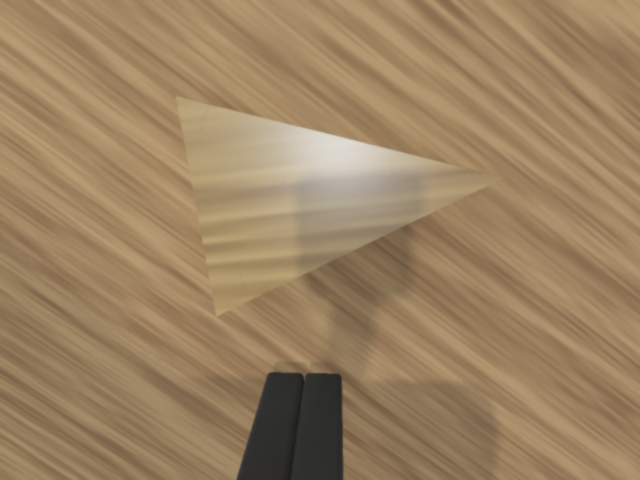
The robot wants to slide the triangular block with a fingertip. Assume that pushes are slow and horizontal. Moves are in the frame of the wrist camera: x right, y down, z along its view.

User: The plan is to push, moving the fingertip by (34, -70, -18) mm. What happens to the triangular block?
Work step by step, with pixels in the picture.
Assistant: The push goes from (304, 390) to (423, 159).
In the picture, it goes mostly up.
The center of mass is at (299, 195).
The push's line passes right of the center of mass.
Pushing up, right of the center of mass, turns it counterclockwise.
Answer: It slides, and turns counterclockwise by about 25° (seen from above).

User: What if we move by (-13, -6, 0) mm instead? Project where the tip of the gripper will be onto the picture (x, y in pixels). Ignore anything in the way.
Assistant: (263, 370)
